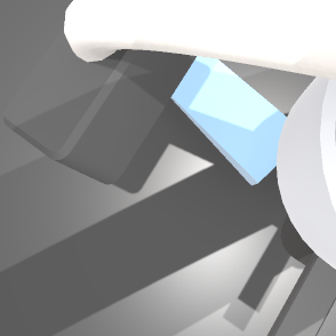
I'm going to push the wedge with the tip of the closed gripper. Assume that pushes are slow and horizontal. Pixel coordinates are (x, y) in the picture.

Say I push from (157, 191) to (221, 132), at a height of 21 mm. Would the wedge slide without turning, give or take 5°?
Yes.
